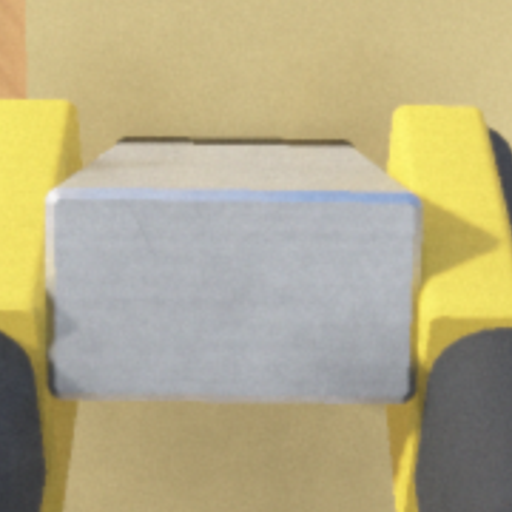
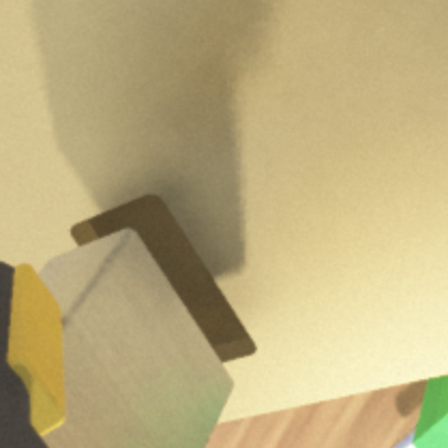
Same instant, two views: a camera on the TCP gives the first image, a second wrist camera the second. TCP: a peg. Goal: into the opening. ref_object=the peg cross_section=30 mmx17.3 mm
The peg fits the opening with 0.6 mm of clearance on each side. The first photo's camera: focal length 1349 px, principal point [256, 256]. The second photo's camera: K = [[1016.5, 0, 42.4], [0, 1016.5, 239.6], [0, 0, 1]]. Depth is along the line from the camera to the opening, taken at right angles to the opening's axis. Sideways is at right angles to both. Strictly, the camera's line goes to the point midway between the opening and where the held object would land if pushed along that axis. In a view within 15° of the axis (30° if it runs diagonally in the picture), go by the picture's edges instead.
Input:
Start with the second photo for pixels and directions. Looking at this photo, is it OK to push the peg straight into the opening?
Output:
Yes. It's lined up and straight, so slide it straight in.
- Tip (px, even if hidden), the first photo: [234, 215]
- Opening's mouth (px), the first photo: [234, 210]
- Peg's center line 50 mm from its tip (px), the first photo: [233, 281]
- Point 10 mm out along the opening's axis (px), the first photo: [234, 218]
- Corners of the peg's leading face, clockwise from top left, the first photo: [118, 149], [351, 152], [348, 280], [118, 277]
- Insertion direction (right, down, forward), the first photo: [-0.01, -0.14, 0.99]
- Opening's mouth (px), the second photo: [162, 289]
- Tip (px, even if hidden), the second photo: [142, 320]
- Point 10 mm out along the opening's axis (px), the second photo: [138, 327]
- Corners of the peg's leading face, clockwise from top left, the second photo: [53, 260], [132, 229], [232, 381], [150, 401]
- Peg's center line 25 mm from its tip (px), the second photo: [74, 429]
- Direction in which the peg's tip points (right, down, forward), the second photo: [0.44, -0.52, 0.73]
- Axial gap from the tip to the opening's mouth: 8.1 mm
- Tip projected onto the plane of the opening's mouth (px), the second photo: [161, 289]
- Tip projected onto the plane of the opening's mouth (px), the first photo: [234, 208]
